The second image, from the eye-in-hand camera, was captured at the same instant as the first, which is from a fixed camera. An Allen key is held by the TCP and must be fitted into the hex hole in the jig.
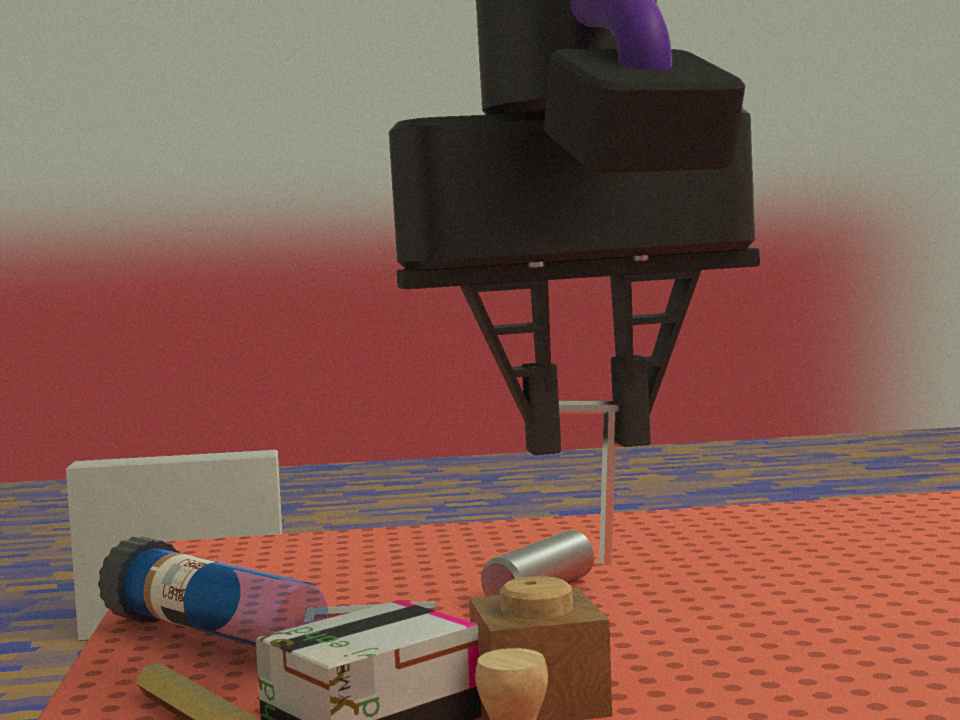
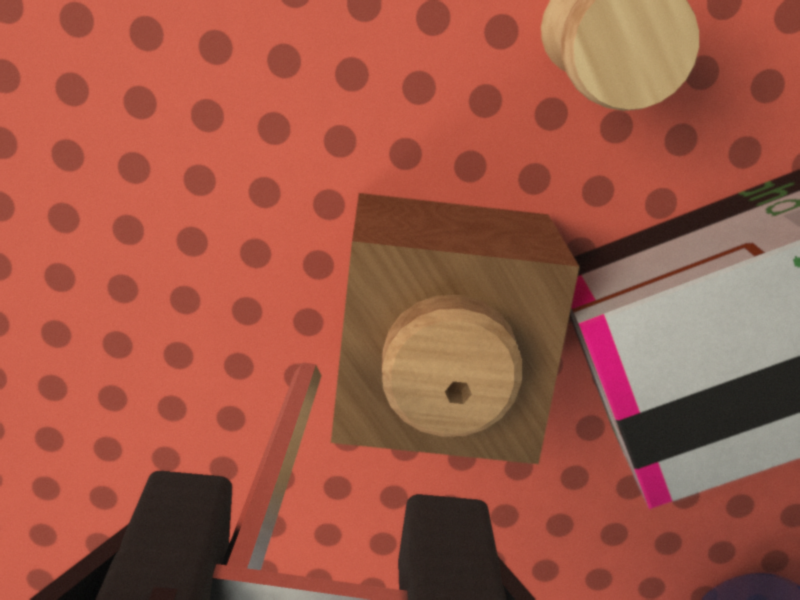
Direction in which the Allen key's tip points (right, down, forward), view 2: [0.07, -0.35, 0.93]
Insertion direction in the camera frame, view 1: [0.04, 0.99, 0.09]
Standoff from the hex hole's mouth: 5.1 mm

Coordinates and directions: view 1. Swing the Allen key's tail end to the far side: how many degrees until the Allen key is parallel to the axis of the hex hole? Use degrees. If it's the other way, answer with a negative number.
-1
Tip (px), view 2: (308, 373)
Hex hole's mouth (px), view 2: (458, 392)
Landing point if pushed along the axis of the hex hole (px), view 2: (311, 359)
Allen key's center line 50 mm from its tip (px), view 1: (610, 413)
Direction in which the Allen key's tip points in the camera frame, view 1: [-0.02, 1.00, 0.09]
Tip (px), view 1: (605, 563)
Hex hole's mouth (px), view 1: (530, 583)
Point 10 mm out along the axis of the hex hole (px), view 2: (462, 422)

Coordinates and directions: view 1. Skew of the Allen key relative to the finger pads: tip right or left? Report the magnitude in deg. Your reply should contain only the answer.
Left, 5°
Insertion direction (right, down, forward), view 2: [0.01, -0.36, 0.93]
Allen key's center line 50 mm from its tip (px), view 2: (238, 575)

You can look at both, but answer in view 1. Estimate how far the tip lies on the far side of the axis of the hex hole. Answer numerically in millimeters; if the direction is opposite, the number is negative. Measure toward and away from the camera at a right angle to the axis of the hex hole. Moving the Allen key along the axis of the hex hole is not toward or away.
2.8

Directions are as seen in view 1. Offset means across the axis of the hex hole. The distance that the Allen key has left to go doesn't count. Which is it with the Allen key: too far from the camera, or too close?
Too far from the camera, 2.8 mm.
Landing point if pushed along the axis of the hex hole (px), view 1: (606, 578)

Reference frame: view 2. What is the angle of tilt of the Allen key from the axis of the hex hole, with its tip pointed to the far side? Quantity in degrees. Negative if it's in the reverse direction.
0
